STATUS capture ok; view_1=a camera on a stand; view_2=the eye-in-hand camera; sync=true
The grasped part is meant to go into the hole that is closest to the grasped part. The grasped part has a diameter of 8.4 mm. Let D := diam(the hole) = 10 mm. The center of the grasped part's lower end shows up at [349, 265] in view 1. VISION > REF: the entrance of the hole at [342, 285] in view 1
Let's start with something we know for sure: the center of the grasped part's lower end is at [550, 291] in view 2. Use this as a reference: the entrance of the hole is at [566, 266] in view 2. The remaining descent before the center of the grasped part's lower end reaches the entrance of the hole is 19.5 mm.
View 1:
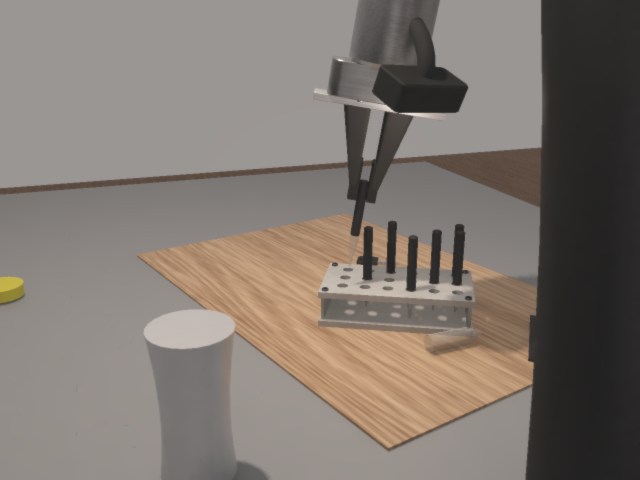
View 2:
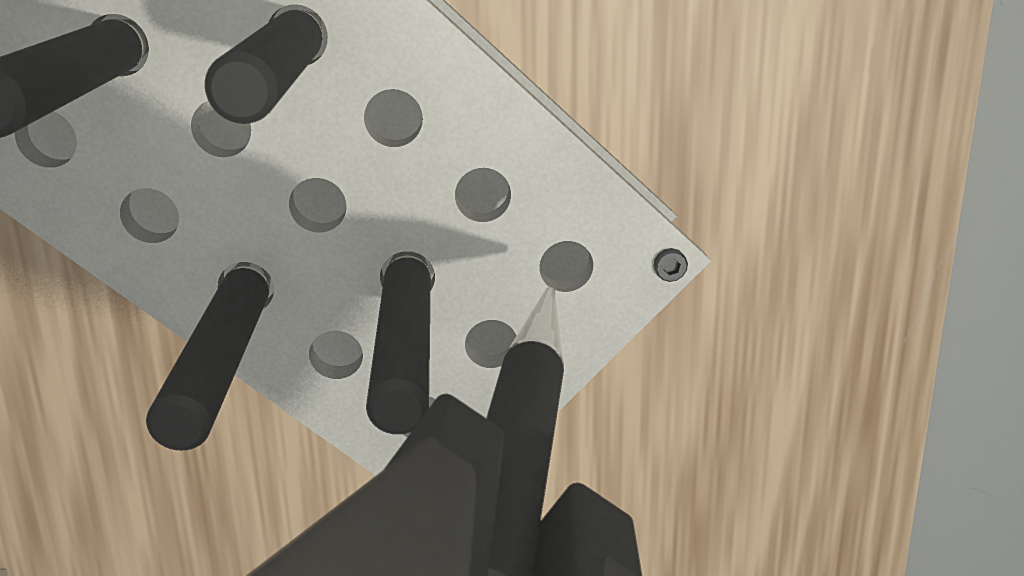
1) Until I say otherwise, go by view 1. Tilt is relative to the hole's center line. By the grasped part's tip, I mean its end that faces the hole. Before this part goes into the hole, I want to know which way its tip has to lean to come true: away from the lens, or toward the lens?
Away from the lens

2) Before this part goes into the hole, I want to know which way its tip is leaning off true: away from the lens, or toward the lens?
Toward the lens

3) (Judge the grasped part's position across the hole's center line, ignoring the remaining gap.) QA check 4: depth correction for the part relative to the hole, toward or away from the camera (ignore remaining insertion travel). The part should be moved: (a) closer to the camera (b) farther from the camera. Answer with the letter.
a

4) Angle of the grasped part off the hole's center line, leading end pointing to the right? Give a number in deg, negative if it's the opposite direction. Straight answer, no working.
-9

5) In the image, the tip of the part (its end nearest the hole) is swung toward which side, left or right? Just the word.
left

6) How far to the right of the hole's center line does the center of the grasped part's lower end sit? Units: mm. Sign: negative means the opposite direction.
6.0

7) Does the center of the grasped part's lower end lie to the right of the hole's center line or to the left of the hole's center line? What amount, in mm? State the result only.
Right, 6.0 mm
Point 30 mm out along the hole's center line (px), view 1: [342, 254]
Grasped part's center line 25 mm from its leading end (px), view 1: [354, 238]
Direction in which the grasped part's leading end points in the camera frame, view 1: [-0.16, 0.96, 0.21]
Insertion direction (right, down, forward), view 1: [0.00, 0.95, 0.32]
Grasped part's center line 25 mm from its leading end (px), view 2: [535, 357]
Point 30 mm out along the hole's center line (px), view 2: [590, 333]
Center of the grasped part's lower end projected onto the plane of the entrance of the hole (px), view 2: [538, 252]
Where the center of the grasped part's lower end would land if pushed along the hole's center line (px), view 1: [349, 285]

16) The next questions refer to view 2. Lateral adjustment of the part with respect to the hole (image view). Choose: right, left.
Right

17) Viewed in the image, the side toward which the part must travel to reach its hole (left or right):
Right
